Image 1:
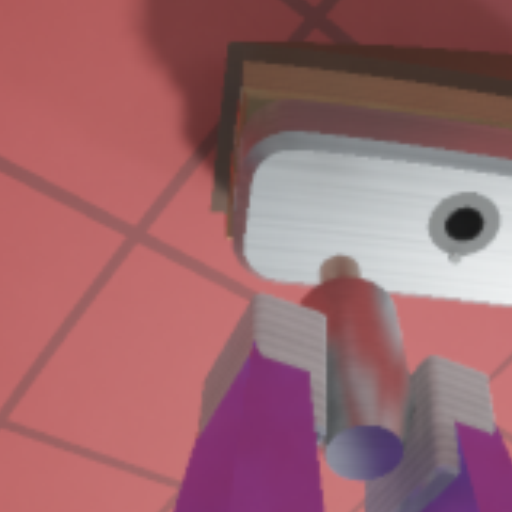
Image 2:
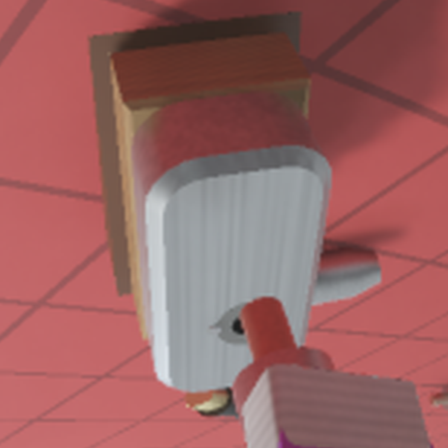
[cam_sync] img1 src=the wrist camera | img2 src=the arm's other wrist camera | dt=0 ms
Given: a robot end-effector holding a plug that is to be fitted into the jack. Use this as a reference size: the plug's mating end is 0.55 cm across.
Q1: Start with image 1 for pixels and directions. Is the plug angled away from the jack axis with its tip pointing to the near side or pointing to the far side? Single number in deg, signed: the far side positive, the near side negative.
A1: 0

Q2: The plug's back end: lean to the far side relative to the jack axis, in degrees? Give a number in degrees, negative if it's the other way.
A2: 0

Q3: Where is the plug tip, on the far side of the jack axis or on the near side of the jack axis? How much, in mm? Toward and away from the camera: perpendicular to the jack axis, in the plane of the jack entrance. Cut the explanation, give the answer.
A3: 5.2 mm to the near side

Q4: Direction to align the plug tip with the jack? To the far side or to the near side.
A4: far side

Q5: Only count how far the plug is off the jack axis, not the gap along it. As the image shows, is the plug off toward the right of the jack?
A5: No

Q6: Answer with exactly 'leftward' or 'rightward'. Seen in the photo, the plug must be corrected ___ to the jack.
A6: rightward
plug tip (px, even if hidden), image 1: (339, 269)
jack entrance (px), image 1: (464, 224)
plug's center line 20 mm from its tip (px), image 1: (352, 366)
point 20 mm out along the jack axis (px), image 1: (494, 305)
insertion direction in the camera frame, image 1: [-0.06, -0.67, 0.74]
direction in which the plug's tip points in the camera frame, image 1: [-0.06, -0.67, 0.74]
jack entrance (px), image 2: (250, 322)
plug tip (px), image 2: (259, 306)
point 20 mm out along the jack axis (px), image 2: (284, 436)
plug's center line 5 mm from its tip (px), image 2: (270, 337)
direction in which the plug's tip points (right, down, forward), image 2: [-0.14, -0.76, 0.64]
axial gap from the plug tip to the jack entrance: 11.3 mm
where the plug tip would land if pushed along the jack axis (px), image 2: (238, 240)
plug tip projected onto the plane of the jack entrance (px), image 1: (332, 225)

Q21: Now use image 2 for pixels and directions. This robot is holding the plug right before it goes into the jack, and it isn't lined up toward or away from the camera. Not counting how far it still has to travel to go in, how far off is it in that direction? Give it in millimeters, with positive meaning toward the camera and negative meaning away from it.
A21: +18.8 mm

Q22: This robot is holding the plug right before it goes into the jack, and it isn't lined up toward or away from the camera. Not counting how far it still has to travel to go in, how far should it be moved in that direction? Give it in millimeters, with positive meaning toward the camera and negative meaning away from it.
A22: -18.8 mm
